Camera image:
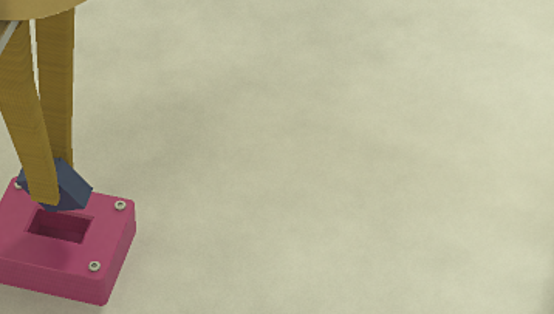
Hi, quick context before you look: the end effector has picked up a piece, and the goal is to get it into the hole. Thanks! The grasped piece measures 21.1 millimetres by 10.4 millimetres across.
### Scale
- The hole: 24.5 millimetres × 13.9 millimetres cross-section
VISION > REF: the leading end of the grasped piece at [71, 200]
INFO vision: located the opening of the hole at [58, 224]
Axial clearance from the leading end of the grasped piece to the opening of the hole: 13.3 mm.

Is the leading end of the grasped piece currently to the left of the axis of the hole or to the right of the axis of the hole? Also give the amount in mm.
6 mm right
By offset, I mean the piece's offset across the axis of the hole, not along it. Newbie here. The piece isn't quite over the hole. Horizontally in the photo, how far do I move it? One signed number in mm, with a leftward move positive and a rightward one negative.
+6 mm
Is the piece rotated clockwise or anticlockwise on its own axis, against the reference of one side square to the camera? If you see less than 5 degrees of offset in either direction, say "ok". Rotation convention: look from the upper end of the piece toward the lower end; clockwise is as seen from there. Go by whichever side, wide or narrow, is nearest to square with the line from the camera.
Anticlockwise
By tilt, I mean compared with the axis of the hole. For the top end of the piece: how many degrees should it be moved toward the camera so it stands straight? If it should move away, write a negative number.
+6°
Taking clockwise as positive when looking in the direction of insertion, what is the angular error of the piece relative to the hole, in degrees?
5°
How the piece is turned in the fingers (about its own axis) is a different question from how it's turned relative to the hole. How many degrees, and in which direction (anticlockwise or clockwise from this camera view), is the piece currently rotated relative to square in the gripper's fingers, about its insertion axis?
7°, clockwise
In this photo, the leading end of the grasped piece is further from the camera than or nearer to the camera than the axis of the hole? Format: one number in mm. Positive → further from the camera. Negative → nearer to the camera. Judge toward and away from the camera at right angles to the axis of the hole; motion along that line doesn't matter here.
1
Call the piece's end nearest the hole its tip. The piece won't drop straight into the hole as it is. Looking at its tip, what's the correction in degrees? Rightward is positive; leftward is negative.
-31°
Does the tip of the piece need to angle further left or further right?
Further left
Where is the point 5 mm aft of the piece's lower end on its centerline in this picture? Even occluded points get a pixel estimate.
[64, 194]
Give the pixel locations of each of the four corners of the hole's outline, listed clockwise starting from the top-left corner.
[37, 206], [91, 217], [80, 242], [26, 230]
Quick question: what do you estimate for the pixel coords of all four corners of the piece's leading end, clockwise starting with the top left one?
[57, 192], [93, 188], [85, 209], [48, 212]
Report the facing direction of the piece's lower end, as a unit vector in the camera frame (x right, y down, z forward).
[0.54, 0.61, 0.57]
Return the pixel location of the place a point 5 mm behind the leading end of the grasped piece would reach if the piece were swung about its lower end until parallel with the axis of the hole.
[70, 192]
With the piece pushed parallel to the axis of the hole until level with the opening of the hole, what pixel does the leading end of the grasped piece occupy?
[73, 221]
